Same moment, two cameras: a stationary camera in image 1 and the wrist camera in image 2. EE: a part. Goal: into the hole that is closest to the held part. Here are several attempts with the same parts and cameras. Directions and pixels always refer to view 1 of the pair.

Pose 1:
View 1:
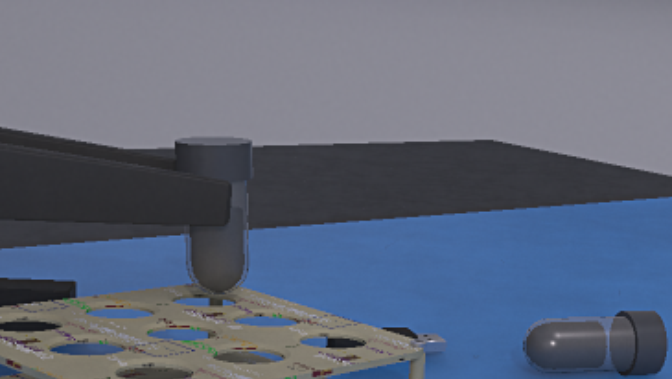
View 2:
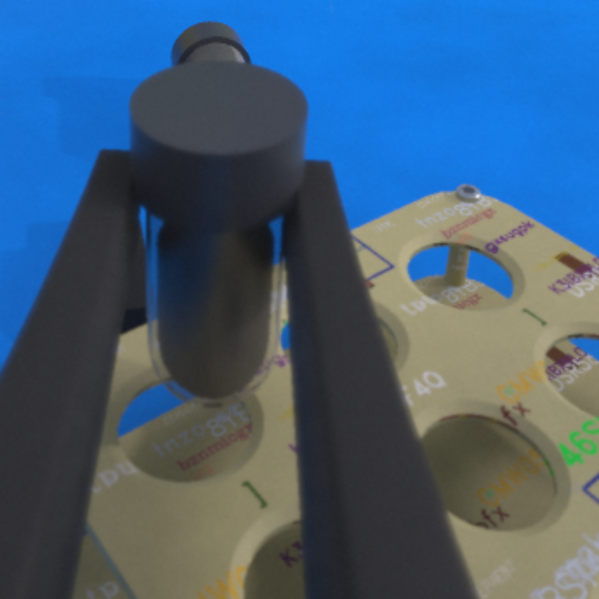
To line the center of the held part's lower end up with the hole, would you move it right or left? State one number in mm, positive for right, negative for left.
-5

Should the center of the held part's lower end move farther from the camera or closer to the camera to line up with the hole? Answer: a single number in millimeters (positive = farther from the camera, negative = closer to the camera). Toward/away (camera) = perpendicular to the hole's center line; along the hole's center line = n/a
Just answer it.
4

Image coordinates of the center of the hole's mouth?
x=204, y=298

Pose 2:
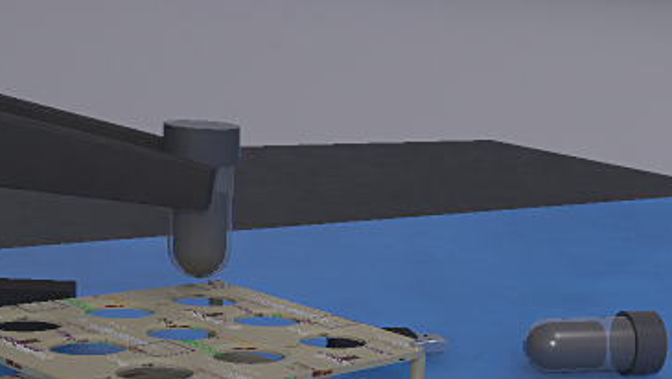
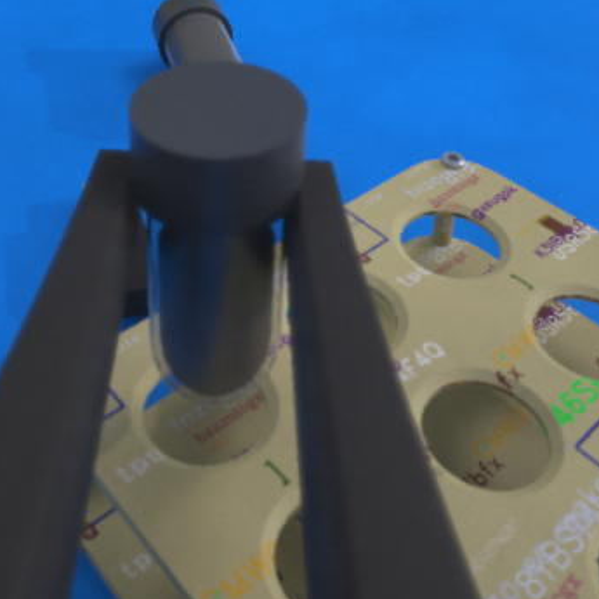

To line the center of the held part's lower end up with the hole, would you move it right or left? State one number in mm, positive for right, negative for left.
2

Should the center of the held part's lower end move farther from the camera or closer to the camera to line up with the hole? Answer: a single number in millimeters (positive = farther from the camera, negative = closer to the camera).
1

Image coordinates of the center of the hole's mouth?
x=204, y=298

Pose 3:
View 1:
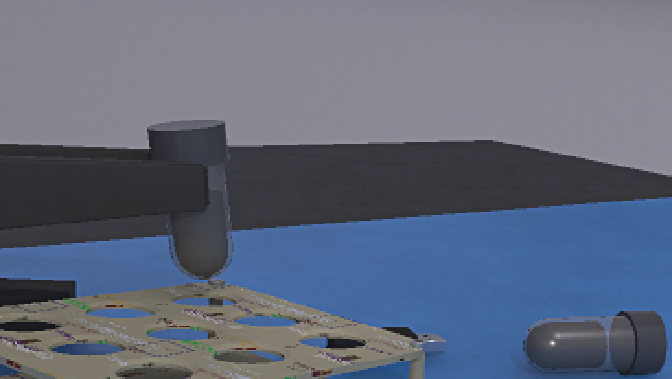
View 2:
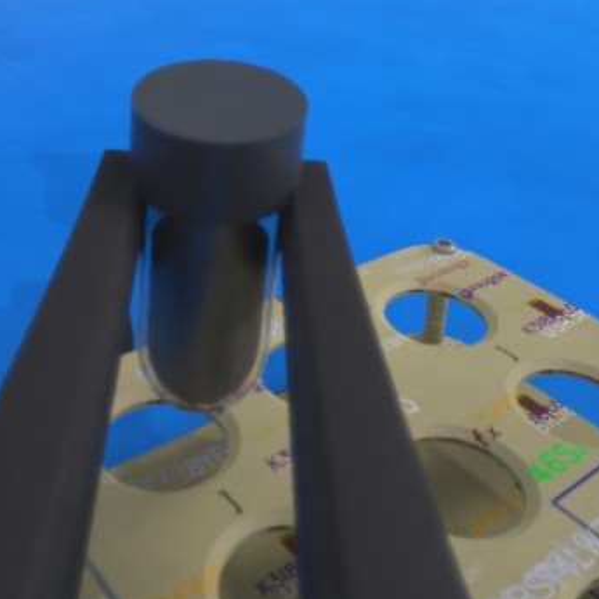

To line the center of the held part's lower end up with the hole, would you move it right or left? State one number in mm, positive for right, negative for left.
0

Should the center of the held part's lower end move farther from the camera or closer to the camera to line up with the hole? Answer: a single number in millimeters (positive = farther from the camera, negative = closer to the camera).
6

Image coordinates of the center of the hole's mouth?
x=204, y=298

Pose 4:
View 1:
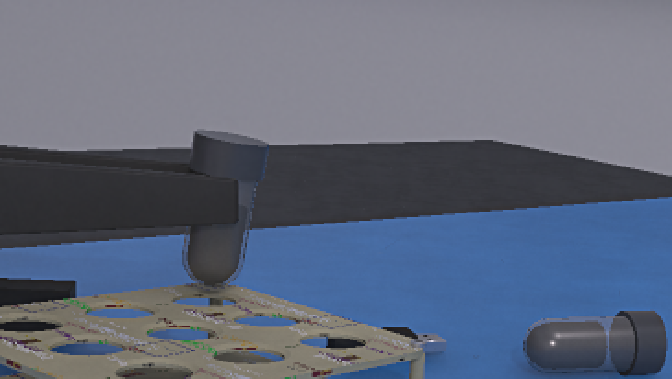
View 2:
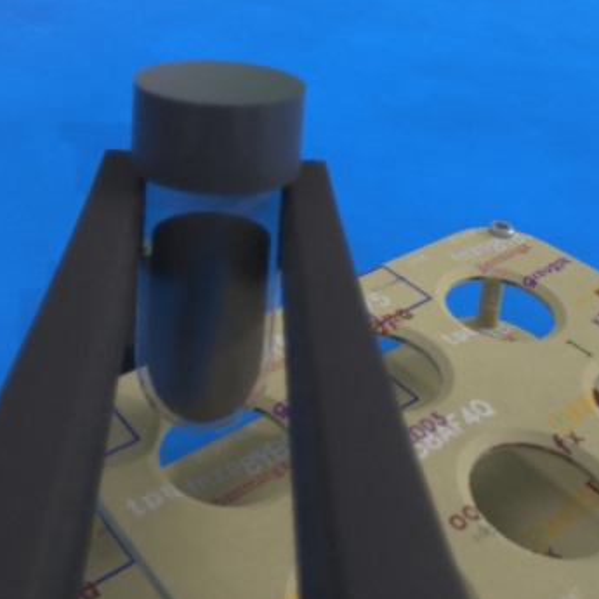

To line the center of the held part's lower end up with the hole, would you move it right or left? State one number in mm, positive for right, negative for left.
-1

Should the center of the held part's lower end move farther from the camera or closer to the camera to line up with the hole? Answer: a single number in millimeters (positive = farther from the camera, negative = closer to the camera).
-5

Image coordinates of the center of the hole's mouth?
x=204, y=298
